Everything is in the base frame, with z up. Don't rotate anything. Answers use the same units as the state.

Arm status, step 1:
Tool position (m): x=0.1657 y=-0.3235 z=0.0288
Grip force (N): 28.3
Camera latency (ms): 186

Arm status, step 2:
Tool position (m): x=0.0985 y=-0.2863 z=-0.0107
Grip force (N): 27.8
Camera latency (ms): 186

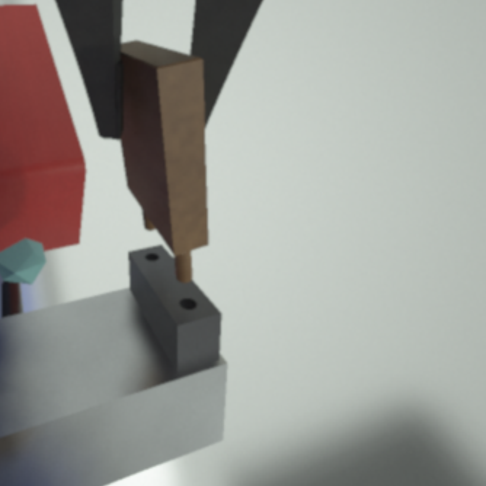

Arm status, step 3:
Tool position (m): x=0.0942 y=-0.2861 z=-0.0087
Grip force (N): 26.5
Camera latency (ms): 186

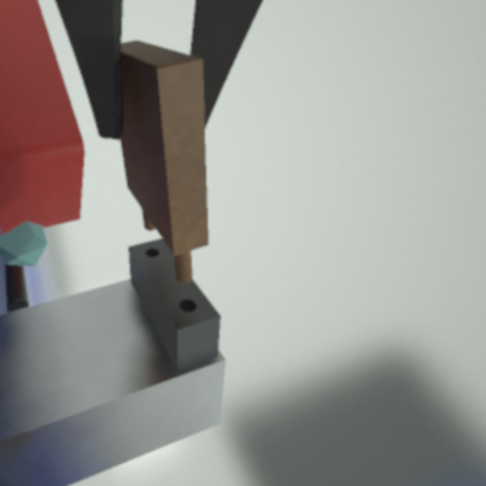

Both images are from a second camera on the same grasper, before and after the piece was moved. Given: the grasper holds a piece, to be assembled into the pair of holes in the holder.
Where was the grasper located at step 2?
x=0.0985 y=-0.2863 z=-0.0107
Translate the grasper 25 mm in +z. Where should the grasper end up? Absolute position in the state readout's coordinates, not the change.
x=0.0942 y=-0.2861 z=0.0163
